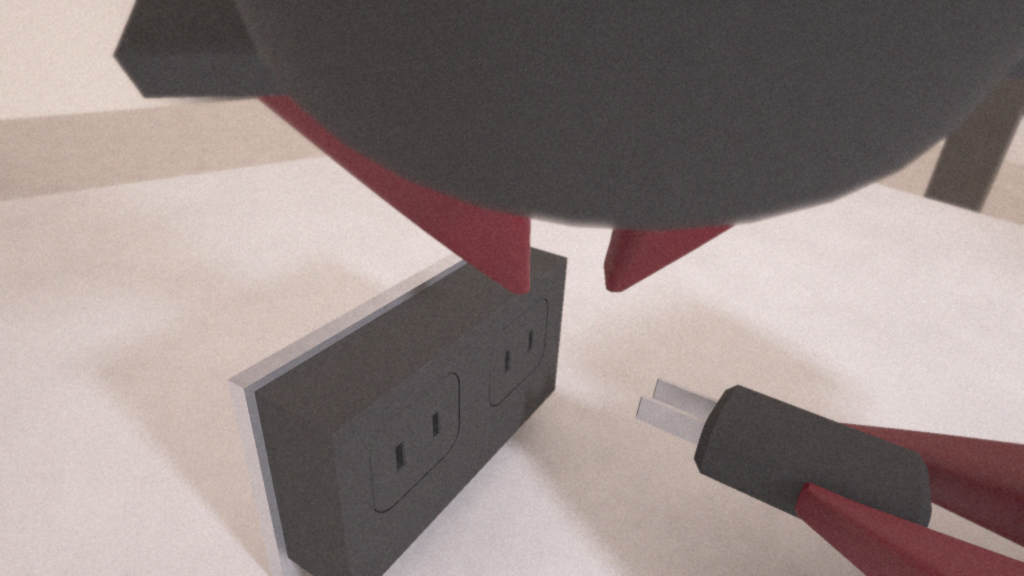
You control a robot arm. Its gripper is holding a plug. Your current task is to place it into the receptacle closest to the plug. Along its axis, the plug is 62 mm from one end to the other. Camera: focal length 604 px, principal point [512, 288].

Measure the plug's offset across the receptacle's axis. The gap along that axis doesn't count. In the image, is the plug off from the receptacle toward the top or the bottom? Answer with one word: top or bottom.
top
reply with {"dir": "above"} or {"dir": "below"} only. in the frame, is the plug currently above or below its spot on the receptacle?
{"dir": "above"}
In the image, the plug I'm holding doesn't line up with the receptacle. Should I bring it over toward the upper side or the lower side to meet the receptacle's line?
lower
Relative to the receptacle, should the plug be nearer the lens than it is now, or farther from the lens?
Nearer
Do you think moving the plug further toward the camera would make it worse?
No
